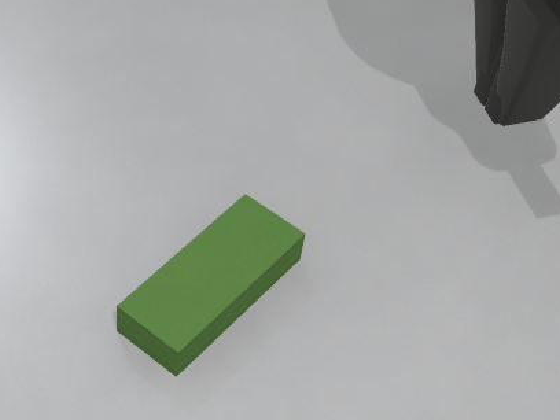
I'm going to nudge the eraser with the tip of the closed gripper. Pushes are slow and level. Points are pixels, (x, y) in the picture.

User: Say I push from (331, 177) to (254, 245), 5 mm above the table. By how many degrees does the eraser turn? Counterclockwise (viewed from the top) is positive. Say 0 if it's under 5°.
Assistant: 0
